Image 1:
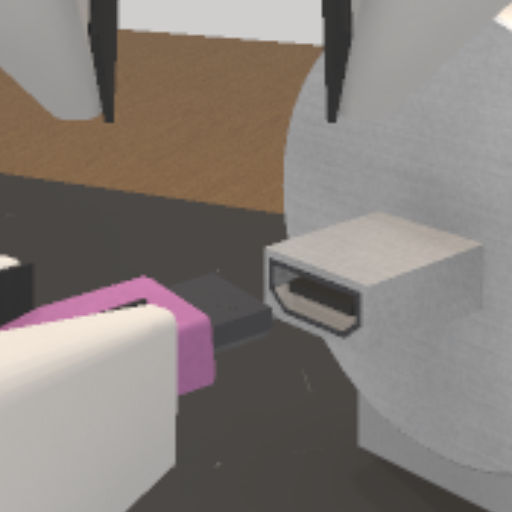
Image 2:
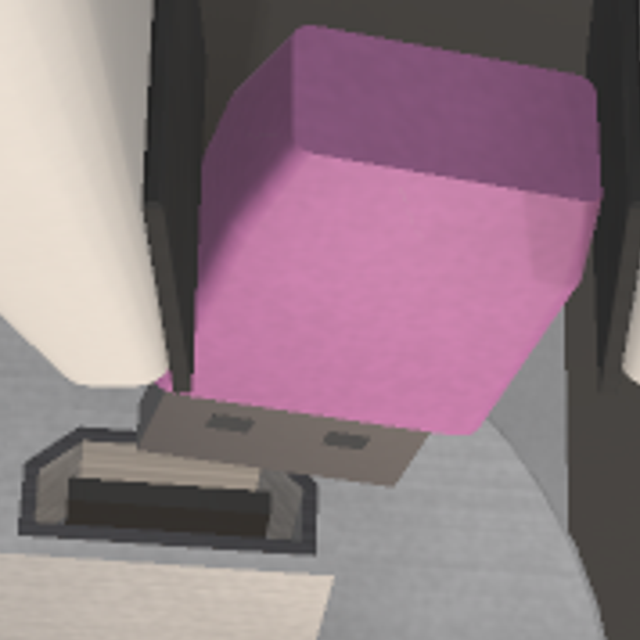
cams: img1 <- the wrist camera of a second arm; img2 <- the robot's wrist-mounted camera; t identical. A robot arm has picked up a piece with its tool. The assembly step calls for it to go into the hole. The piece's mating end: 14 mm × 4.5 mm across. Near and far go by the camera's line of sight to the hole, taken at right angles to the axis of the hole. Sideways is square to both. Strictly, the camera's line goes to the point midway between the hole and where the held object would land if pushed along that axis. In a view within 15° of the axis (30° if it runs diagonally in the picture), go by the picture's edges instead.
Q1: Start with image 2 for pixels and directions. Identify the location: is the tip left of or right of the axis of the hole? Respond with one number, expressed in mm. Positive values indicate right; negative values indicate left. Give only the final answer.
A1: 4.5
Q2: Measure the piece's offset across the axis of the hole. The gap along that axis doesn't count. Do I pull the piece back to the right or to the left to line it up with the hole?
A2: left
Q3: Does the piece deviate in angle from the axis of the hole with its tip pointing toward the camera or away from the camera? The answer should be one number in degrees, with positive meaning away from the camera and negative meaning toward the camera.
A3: -6
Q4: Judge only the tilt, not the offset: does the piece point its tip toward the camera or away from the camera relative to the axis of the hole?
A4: toward
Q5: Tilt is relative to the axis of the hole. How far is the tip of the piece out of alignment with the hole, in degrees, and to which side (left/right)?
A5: 10 degrees, left
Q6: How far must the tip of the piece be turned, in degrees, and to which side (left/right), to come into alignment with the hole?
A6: 10 degrees, right
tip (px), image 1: (244, 306)
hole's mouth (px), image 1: (313, 300)
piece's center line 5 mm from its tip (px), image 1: (209, 317)
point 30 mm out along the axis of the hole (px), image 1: (119, 370)
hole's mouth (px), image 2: (171, 489)
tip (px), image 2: (266, 434)
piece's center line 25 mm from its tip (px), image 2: (415, 171)
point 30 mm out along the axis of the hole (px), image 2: (213, 214)
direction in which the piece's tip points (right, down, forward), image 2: [-0.31, 0.58, 0.75]
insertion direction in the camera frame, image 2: [-0.13, 0.55, 0.83]
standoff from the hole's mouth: 7.6 mm
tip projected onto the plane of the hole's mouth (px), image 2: (253, 494)
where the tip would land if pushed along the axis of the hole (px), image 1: (288, 290)
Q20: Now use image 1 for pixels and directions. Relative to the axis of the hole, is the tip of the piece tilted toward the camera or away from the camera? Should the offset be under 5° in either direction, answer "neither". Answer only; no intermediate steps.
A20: toward
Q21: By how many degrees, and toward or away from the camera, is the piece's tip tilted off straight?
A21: 11 degrees, toward the camera.
